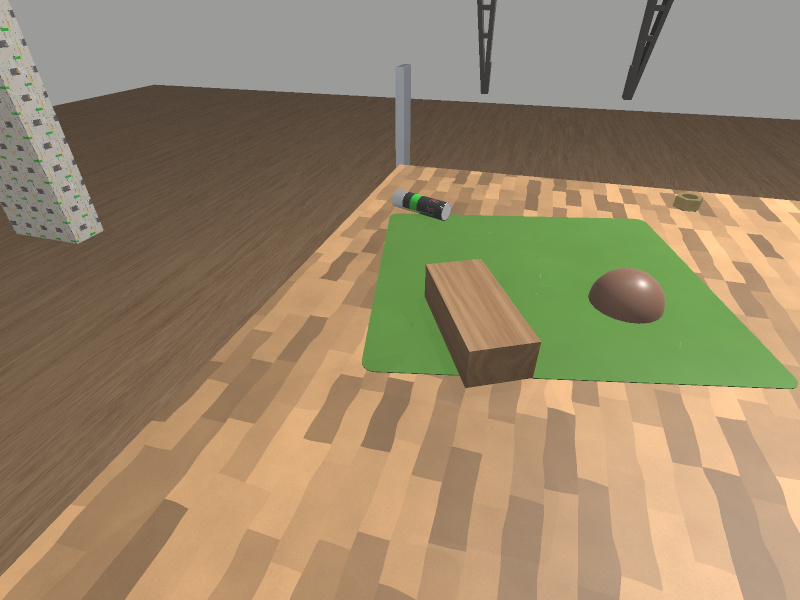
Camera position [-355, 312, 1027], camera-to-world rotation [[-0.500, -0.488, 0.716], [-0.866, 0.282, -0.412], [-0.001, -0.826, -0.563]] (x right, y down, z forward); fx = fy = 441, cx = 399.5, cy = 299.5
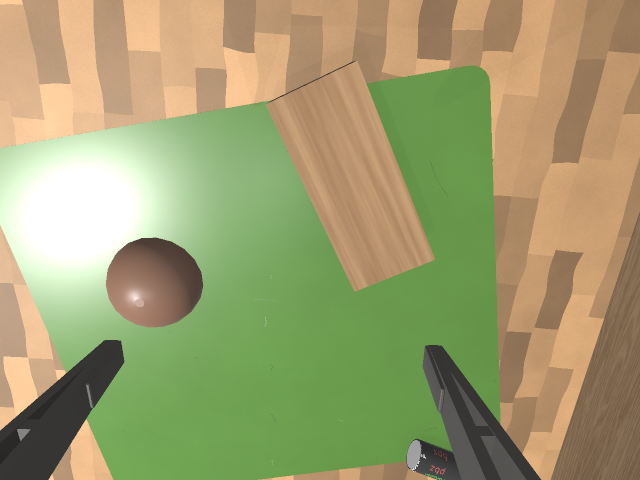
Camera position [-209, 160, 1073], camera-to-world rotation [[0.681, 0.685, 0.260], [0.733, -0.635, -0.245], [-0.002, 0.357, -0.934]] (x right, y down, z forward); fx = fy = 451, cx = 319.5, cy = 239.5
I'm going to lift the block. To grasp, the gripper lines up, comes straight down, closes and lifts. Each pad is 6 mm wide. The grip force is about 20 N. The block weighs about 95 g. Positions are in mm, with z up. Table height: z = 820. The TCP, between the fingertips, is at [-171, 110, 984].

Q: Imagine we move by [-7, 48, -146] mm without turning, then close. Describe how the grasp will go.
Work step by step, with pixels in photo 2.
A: Open fingertips: [290, 117] and [429, 120]
Their height above the table: 17 mm
Way in: a finger hits the block at [288, 114].
Answer: A finger hits the block on the way in.

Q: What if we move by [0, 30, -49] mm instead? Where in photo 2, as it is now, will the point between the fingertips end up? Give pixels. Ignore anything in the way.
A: [356, 207]
